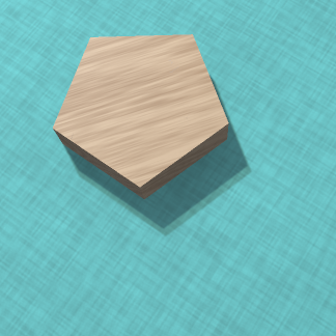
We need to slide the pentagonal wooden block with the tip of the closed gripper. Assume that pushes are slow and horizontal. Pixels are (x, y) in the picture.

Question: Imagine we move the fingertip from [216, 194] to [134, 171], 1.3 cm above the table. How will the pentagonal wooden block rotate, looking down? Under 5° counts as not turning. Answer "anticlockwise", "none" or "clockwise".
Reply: clockwise
